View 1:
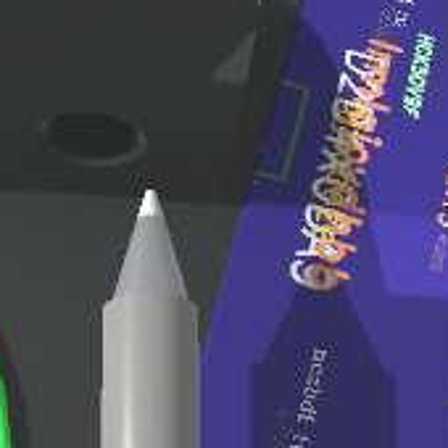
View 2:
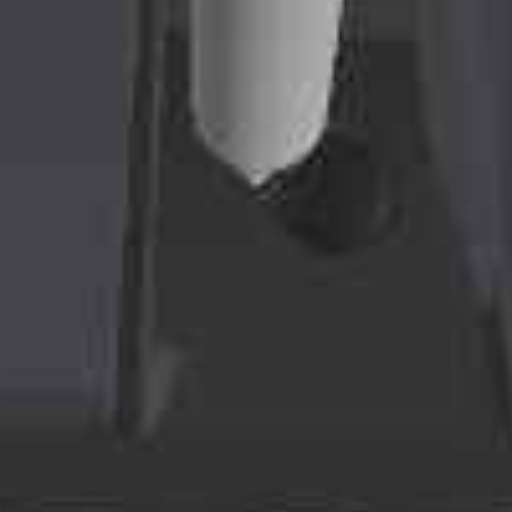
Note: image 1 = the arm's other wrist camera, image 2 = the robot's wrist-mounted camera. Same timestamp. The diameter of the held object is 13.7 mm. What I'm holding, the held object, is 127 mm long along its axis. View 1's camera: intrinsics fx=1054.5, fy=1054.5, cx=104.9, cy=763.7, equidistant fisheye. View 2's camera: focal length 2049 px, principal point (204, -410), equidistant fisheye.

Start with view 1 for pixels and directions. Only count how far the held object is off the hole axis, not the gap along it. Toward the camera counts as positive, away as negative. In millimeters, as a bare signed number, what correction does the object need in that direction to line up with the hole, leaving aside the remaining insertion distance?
-3.5

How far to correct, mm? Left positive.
9.8 mm

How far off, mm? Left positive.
-9.8 mm

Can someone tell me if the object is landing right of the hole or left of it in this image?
It's landing right of it.

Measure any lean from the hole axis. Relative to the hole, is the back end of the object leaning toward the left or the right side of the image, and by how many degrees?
Toward the right side, 4 degrees

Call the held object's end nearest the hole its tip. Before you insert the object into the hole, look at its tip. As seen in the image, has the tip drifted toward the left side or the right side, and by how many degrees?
The left side, 4 degrees
